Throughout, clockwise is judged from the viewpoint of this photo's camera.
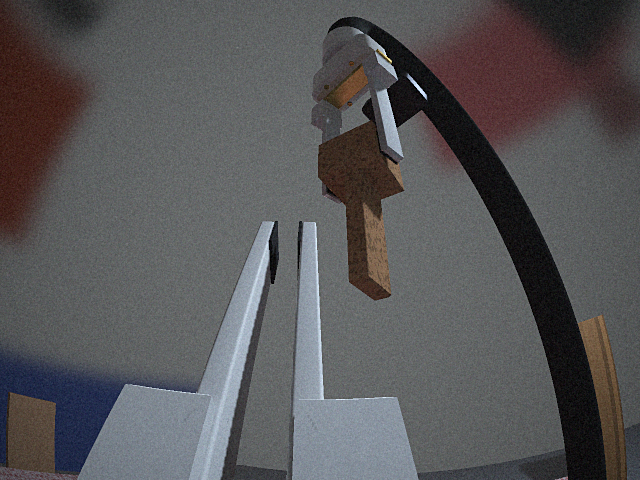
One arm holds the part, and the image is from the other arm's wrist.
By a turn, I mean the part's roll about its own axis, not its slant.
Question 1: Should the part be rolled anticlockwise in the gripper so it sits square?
Yes
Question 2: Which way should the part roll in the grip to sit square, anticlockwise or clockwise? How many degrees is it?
Anticlockwise, 16°
